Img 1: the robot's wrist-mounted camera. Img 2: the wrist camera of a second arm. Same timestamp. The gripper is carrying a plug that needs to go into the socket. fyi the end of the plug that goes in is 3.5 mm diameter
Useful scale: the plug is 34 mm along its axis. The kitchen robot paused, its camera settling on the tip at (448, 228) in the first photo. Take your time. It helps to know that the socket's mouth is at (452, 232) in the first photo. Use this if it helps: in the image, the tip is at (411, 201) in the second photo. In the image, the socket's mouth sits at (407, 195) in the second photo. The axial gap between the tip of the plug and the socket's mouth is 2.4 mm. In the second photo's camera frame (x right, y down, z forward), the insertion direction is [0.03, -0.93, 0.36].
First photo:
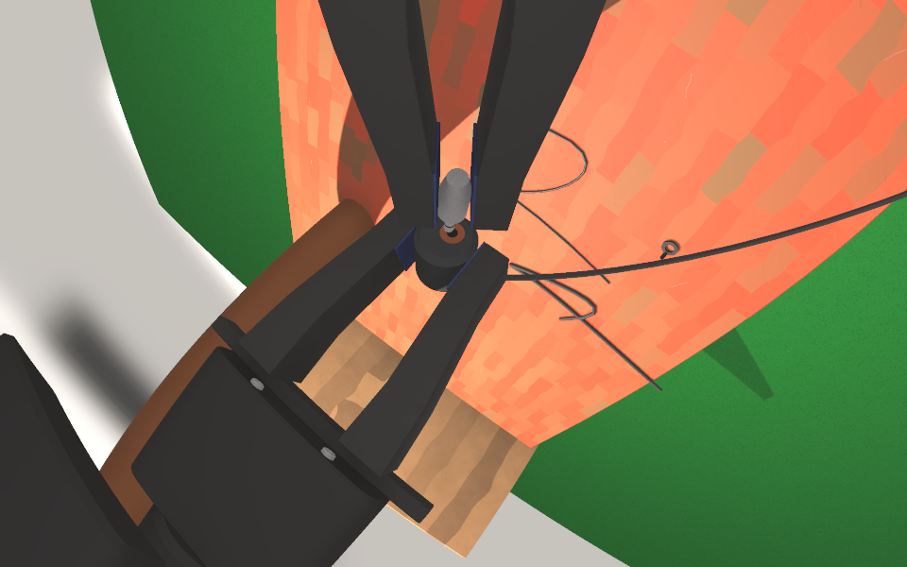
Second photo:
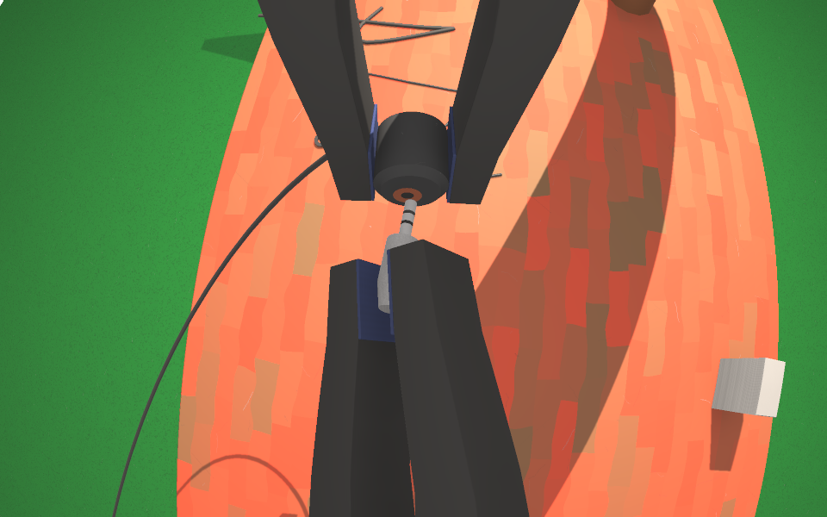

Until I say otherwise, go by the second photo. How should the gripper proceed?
Swing the plug's back end 8° right and 6° away from the camera, pivoting on its tip. Shift the plug 1.2 mm left and 0.6 mm away from the camera. Then slide it straight in.
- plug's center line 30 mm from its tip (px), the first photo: (456, 185)
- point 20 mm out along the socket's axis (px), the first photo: (455, 197)
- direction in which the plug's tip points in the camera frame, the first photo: [-0.08, 0.28, 0.96]
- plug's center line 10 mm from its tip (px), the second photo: (405, 230)
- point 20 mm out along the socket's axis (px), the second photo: (405, 257)
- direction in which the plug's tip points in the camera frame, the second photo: [0.16, -0.87, 0.46]
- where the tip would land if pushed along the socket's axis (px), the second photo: (411, 194)
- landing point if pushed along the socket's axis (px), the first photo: (448, 232)
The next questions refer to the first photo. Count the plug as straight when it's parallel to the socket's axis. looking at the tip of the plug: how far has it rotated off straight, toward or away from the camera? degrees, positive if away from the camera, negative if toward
+10°
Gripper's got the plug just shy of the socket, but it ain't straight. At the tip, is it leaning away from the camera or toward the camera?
Away
